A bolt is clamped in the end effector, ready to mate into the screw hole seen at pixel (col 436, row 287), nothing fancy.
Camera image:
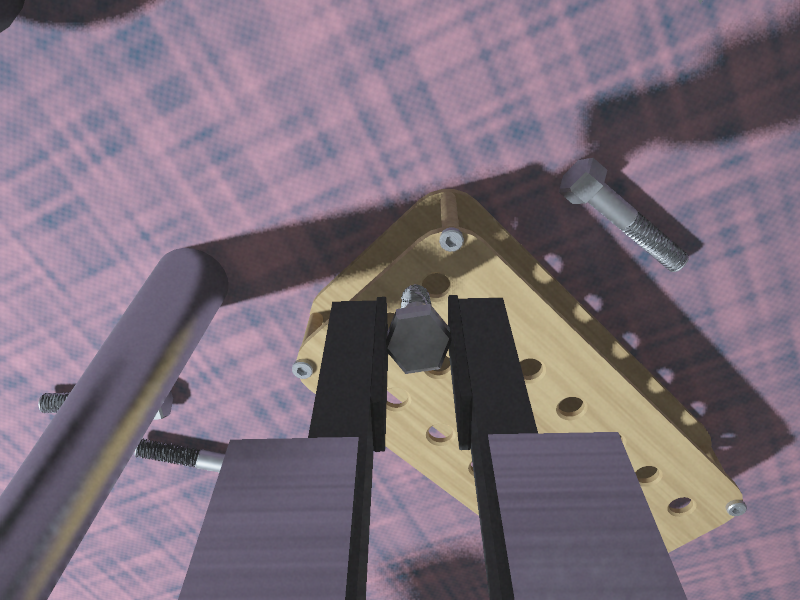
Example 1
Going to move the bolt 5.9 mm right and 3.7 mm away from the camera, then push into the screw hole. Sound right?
No. Swing the bolt's back end 20 degrees away from the camera, pivoting on its tip. Then make that move, and slide it straight in.

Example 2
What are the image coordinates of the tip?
(415, 298)

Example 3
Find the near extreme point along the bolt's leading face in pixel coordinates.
(415, 284)

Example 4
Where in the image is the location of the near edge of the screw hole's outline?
(436, 274)

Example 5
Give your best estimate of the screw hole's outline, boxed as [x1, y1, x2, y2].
[421, 274, 450, 299]

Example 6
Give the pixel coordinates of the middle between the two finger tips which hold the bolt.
(417, 319)

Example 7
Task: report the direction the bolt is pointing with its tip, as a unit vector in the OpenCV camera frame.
[0.01, -0.19, 0.98]

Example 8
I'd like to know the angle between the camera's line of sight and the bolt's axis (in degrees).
11 degrees

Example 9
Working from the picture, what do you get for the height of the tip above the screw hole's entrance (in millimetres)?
12.5 mm

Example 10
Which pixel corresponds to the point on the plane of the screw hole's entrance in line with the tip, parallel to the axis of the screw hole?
(416, 276)
